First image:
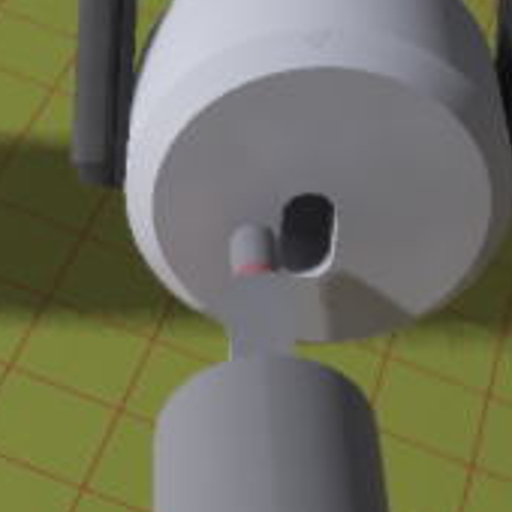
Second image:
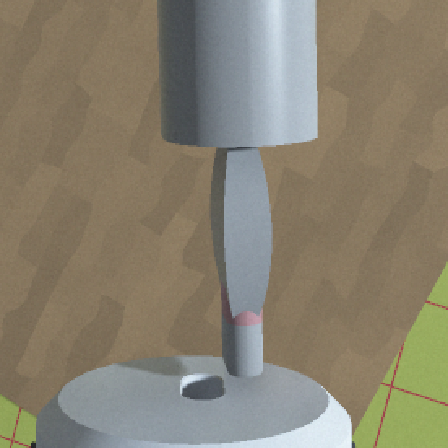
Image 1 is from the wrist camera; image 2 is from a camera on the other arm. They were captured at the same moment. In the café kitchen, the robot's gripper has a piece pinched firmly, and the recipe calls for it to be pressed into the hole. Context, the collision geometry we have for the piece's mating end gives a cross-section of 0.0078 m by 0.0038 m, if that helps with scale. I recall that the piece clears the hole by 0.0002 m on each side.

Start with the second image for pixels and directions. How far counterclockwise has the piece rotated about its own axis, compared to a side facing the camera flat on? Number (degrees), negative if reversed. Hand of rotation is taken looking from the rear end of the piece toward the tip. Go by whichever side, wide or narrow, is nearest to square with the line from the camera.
8

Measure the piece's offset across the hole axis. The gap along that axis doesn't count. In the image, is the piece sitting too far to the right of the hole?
Yes

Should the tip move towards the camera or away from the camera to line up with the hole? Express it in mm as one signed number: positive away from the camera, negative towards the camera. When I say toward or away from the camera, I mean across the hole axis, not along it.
-2

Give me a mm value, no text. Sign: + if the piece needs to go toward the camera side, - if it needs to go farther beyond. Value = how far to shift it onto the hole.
2

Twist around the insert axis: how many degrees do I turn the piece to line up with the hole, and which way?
6°, clockwise

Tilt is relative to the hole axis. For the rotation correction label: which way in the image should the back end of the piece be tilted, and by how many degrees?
Right, 2°

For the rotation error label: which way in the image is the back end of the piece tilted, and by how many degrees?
Left, 2°

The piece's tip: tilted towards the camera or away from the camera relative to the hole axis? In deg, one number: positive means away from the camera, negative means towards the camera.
2
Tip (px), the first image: x=254, y=261
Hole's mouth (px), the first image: x=307, y=236
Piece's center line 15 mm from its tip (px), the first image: x=261, y=379
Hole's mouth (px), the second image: x=202, y=386
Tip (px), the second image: x=242, y=365
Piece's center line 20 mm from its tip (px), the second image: x=238, y=176
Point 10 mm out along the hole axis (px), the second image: x=202, y=290
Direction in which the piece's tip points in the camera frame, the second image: [0.02, 1.00, 0.05]
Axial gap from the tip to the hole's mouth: 2 mm
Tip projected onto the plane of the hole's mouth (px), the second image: x=242, y=382
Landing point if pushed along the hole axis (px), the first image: x=254, y=248
